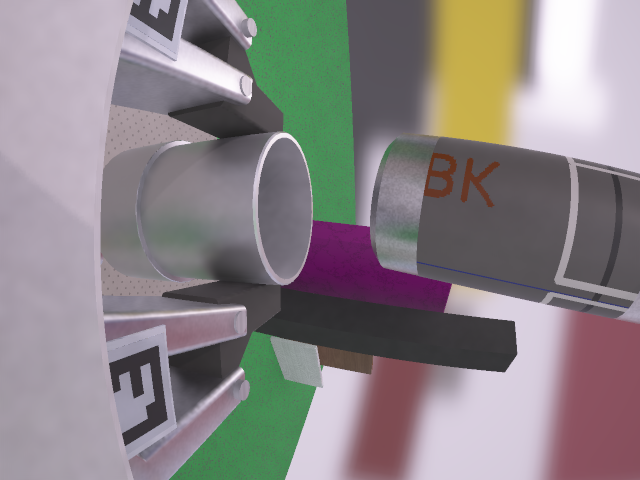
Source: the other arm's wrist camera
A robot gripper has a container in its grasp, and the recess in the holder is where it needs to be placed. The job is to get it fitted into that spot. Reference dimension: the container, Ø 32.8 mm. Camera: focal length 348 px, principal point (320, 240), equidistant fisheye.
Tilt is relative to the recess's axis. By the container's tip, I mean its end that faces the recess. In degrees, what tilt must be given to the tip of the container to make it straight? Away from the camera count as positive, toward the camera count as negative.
-11.3°
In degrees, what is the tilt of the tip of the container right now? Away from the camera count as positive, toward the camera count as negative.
+11.3°
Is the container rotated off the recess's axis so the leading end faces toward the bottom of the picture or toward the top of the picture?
Up
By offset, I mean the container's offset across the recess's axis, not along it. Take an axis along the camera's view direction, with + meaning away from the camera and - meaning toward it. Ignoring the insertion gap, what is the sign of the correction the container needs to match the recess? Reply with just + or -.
-
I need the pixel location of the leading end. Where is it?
(391, 199)
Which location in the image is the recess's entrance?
(289, 208)
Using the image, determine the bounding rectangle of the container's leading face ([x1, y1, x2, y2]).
[370, 140, 407, 257]
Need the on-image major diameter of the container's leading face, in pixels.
119 px
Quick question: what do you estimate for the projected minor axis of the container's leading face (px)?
34 px
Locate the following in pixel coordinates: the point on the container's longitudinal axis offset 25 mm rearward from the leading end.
(494, 217)
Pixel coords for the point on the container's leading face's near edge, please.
(372, 197)
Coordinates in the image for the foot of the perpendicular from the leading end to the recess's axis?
(390, 207)
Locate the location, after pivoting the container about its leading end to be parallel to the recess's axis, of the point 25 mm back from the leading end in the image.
(493, 200)
